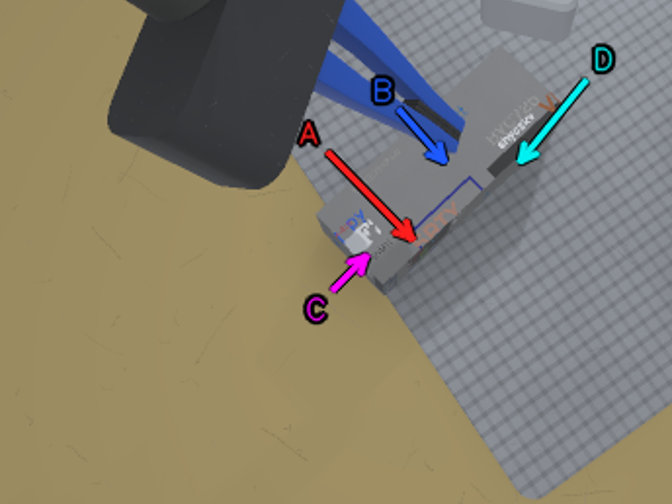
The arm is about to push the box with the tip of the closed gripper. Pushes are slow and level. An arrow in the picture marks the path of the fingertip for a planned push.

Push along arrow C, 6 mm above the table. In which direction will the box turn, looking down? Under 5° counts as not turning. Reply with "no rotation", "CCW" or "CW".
no rotation
